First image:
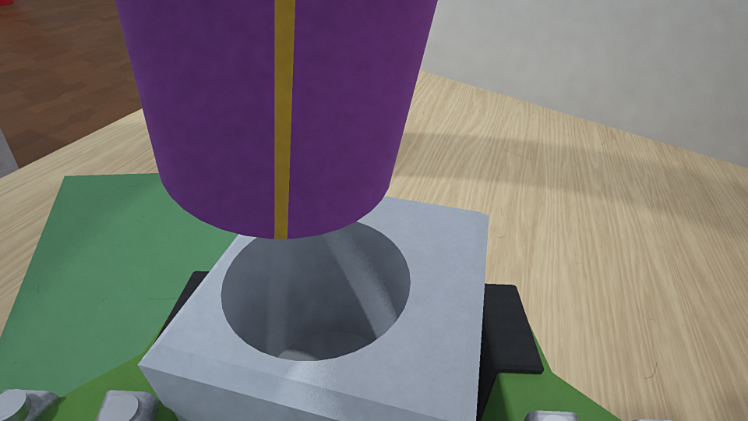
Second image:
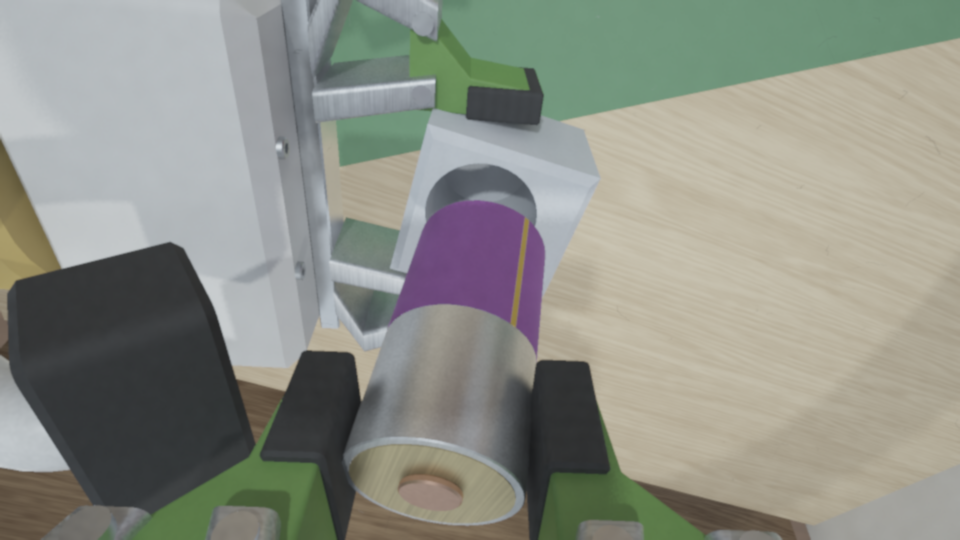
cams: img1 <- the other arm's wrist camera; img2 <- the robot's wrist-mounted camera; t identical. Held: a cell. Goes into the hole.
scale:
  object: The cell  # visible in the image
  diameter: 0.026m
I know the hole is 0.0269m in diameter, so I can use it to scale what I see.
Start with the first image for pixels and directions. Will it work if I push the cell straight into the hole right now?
Not yet. Tilt the cell's tail end 7° to the left and 8° further from the camera, pivoting on its tip. Shift the cell 3 mm to the right and 1 mm nearer to the camera. Then guide it straight in.
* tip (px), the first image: [282, 156]
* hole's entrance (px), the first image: [317, 276]
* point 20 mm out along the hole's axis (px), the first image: [305, 158]
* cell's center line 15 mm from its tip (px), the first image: [284, 26]
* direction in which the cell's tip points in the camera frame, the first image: [-0.17, 0.70, 0.69]
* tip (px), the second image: [482, 250]
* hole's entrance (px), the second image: [480, 215]
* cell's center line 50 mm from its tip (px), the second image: [431, 488]
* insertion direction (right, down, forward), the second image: [0.04, -0.57, 0.82]
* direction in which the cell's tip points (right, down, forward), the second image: [0.14, -0.68, 0.71]
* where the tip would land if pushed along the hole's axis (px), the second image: [485, 205]
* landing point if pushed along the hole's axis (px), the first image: [299, 271]
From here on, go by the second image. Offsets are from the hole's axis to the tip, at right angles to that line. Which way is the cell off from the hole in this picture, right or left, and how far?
Right, 1 mm
